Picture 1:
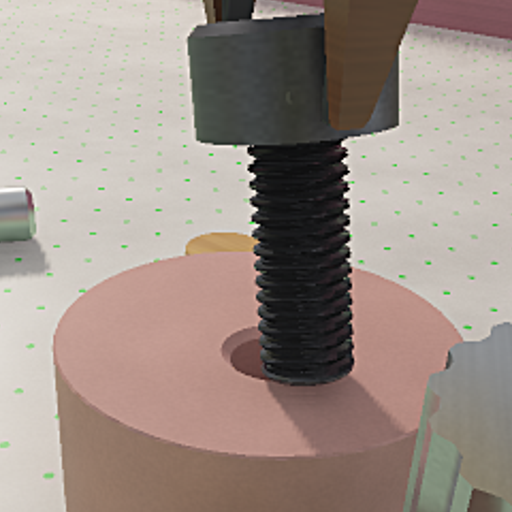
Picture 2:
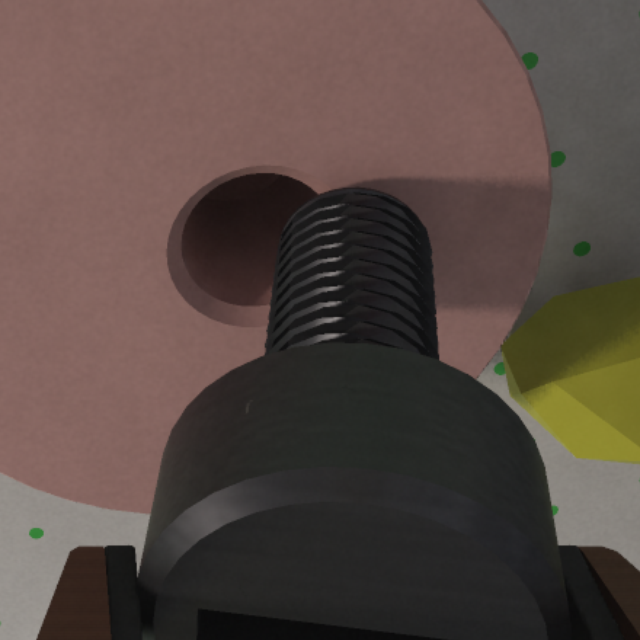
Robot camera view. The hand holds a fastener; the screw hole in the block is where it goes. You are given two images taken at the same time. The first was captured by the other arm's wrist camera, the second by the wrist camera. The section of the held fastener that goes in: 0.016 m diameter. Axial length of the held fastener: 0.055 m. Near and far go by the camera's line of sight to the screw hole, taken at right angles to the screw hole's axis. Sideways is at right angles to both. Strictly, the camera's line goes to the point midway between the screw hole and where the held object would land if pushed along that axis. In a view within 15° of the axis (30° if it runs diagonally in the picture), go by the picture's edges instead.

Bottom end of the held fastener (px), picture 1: (307, 369)
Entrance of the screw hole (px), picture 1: (276, 351)
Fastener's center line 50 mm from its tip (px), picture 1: (292, 50)
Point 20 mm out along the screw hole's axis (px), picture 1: (285, 246)
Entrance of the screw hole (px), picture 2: (259, 249)
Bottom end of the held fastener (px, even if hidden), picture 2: (352, 249)
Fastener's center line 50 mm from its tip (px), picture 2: (345, 599)
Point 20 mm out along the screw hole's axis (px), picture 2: (289, 355)
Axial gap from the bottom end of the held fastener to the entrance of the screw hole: 1.6 mm
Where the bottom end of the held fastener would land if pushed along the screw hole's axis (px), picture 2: (349, 242)
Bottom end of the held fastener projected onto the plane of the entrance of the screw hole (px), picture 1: (306, 377)
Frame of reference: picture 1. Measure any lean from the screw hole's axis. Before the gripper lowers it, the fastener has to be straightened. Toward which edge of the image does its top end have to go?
Right
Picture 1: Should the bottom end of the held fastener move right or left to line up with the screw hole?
Left
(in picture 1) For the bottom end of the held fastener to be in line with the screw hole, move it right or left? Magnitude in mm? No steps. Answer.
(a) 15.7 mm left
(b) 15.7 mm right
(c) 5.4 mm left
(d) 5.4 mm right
c
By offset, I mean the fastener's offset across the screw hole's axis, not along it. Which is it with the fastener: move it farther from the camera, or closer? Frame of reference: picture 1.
Move it farther from the camera, 7.8 mm.
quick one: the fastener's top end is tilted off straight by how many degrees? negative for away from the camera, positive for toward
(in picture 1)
-9°
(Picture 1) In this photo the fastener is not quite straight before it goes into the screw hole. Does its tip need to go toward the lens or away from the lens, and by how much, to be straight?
Away from the lens, 9°
